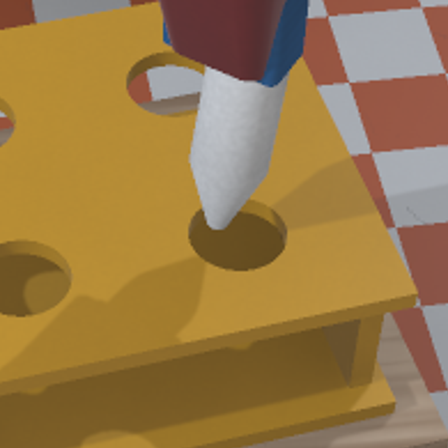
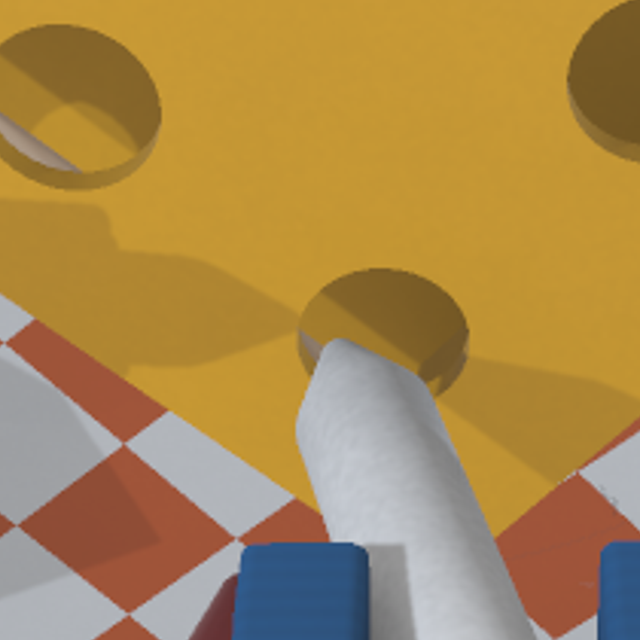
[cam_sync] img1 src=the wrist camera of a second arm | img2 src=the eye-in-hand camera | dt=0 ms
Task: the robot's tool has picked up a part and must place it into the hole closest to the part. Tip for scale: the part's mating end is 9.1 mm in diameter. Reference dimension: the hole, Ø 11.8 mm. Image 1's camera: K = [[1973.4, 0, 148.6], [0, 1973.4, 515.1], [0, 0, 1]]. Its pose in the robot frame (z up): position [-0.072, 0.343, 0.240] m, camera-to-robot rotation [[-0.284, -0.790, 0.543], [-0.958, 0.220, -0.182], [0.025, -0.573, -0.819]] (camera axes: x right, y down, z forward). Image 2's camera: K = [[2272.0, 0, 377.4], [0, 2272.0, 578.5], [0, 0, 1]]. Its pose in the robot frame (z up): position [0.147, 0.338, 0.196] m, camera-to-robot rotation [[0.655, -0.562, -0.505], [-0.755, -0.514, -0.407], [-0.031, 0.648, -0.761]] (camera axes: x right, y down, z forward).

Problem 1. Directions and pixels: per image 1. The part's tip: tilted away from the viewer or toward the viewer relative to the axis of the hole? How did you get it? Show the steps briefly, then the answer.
If it were straight, the part would be seen about 43° from end-on
It's seen about 57° from end-on
Its rear end leans 57 - 43 = 14° away from the viewer, so its tip points toward the viewer
Answer: toward

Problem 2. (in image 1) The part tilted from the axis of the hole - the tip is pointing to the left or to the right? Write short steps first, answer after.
Tip at x=216, y=224
10 mm back along its center line: x=231, y=150
If it were straight, that would be at x=221, y=162
The difference has a component of 8.9 px to the right
At about 8.89 px/mm, that's 8.9 / 8.89 = 1.0 mm
Its rear end leans asin(1.0 / 10) = 6° that way, so its tip points to the left
Answer: left

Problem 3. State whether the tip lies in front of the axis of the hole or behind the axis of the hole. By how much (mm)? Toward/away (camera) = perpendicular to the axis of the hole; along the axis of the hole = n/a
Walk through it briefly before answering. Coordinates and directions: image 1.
Image 1: tip at x=216, y=224, hole at x=237, y=233
Image 2: tip at x=338, y=352, hole at x=383, y=341
Let g be the gap along the axis, d the offset away from image 1's camera, and s the offset to the right in image 1
s ≈ -2.5 mm
In image 1 it looks 0.9 mm out along the axis: 0.69 g + 0.73 d + 0.01 s = 0.9
In image 2 it looks 0.9 mm out along the axis: 0.57 g - 0.41 d + 0.71 s = 0.9
Solving: g = 3.3 mm, d = -1.9 mm
Answer: in front, 1.9 mm

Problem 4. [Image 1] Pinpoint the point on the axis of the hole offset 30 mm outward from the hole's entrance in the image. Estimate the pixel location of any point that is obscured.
x=255, y=38

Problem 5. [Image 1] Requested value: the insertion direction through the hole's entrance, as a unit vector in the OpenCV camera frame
[-0.02, 0.57, 0.82]

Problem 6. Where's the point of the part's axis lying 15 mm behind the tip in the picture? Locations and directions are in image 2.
x=389, y=484

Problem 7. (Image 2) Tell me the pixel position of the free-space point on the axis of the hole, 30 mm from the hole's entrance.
x=367, y=636

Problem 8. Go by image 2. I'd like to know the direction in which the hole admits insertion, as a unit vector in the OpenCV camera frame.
[0.03, -0.65, 0.76]

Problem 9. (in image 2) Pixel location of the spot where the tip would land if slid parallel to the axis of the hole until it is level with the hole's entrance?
x=340, y=324

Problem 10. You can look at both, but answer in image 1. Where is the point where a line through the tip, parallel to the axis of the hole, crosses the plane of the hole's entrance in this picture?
x=215, y=243
